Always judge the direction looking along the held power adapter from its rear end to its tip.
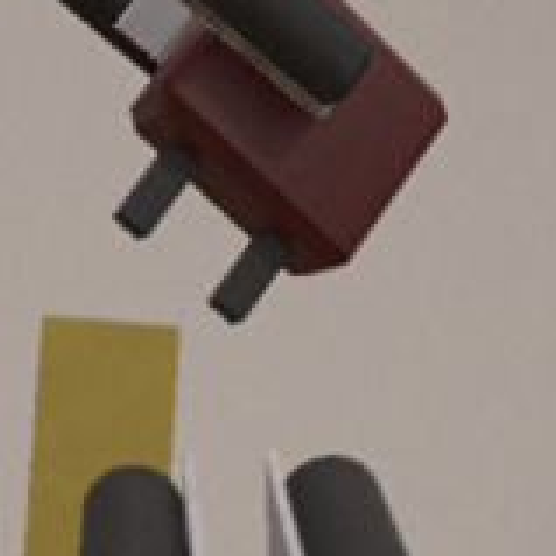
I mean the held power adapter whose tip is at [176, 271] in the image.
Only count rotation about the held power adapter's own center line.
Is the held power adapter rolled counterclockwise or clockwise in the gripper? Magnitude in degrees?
4.4 degrees counterclockwise
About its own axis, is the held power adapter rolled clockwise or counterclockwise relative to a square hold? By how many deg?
4.4 degrees counterclockwise
